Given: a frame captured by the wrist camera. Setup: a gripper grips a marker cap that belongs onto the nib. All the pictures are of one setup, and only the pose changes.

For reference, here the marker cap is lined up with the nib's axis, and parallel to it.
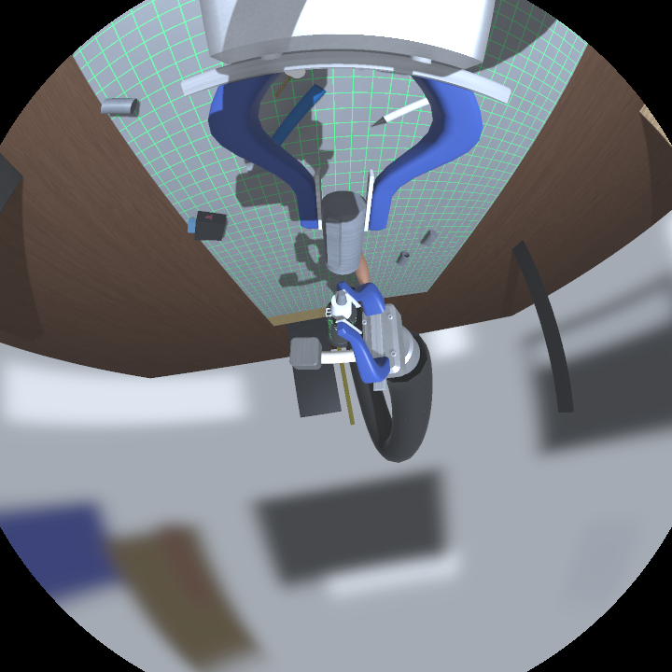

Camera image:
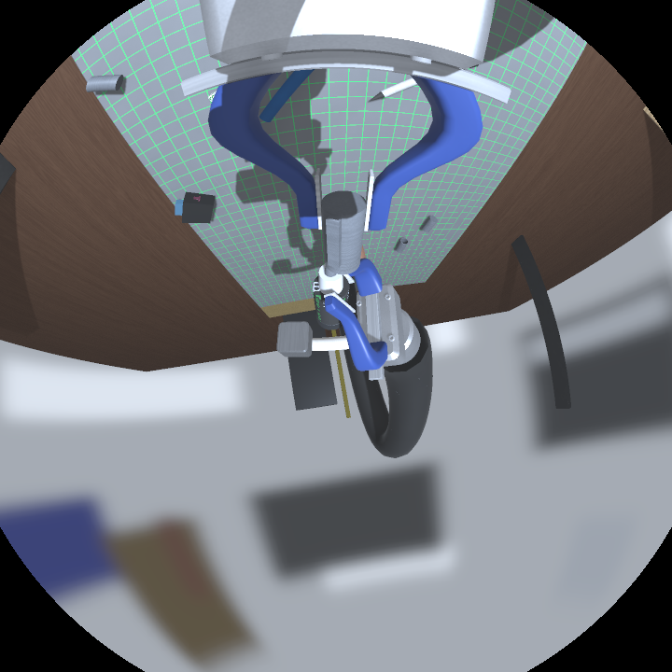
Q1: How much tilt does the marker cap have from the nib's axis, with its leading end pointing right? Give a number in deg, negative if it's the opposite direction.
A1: +1
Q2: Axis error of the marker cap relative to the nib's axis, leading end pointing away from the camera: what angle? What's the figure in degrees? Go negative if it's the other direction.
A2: -2
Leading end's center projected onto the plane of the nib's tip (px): [342, 263]
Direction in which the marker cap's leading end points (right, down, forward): [0.01, 0.40, 0.92]
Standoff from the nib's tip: 1.3 mm
